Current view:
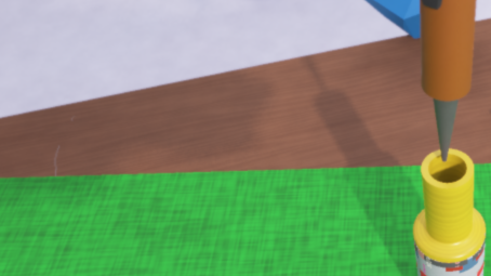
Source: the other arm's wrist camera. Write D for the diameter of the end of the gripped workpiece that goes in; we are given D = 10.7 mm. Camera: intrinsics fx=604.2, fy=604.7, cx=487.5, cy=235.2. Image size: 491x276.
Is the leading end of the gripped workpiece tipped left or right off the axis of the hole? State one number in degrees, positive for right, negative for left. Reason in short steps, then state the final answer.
Leading end at x=444, y=159
50 mm back along its center line: x=446, y=60
If it were straight, that would be at x=440, y=61
The difference has a component of 6.0 px right
At about 2.9 px/mm, that's 6.0 / 2.9 = 2.1 mm
Its top leans asin(2.1 / 50) = 2° that way, so its leading end points left
Answer: -2
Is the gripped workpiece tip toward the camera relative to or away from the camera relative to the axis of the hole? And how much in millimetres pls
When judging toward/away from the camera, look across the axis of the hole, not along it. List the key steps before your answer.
Leading end at x=444, y=159, hole at x=447, y=168
Gap along the axis ≈ 2.5 mm
Pushed straight in, it lands at x=444, y=163
Its miss has a component of 4.3 px away from the camera
Scale that way ≈ 1.82 px/mm
Offset = 4.3 / 1.82 = 2.4 mm
Answer: 2.4 mm away
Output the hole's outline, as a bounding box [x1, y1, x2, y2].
[428, 153, 467, 183]
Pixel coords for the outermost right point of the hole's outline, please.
x=467, y=167
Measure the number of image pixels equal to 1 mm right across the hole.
2.4
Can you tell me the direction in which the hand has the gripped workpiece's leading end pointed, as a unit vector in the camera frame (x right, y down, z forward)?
[-0.08, 0.59, 0.80]
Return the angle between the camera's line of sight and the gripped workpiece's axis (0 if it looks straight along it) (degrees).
43
